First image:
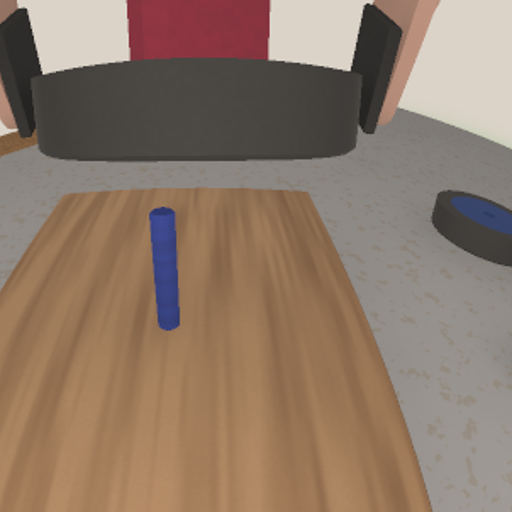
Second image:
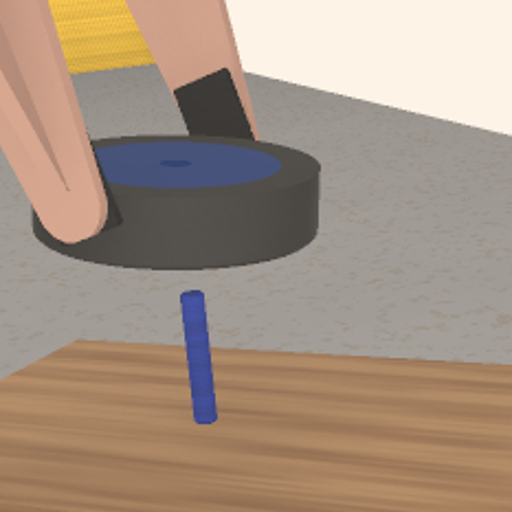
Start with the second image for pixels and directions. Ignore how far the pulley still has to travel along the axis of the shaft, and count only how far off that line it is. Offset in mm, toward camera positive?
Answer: 6.4 mm

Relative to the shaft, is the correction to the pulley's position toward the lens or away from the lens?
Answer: Away from the lens

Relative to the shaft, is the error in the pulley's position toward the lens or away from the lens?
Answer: Toward the lens

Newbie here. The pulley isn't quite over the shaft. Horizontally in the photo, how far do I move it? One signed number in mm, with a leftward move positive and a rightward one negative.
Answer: -1.6 mm

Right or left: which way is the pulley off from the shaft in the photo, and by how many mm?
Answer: Left, 1.6 mm

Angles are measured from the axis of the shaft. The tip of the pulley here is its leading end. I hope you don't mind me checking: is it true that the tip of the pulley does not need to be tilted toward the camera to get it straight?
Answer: No

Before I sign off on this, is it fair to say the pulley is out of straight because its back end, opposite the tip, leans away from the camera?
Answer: No

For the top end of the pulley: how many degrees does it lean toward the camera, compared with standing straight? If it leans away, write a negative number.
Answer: +4°

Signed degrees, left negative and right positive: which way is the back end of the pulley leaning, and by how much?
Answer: +6°

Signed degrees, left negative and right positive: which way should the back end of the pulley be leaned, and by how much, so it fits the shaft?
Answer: -6°

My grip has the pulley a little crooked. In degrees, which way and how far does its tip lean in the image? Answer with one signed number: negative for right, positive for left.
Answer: 6°
